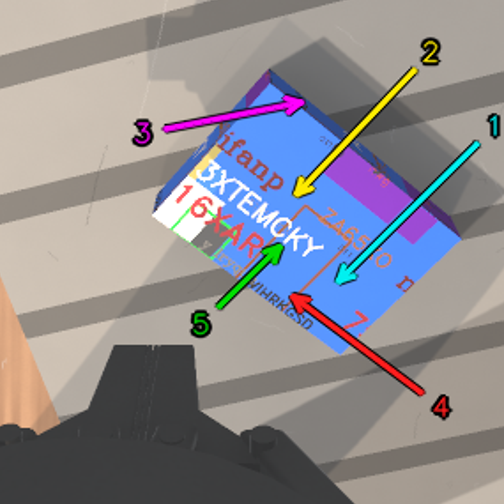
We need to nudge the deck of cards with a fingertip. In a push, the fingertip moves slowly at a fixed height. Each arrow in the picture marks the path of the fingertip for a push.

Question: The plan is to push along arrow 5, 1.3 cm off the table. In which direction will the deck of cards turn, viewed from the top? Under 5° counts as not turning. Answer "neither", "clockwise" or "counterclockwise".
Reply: neither
